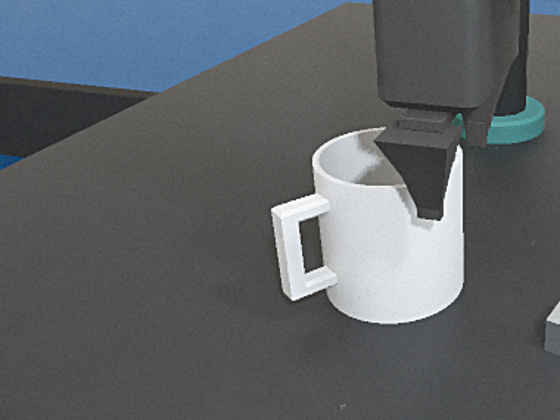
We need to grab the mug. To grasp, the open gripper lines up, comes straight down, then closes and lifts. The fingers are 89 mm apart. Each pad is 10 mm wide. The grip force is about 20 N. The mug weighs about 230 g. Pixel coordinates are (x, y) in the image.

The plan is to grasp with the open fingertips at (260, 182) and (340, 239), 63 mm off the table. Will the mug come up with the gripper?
Yes.
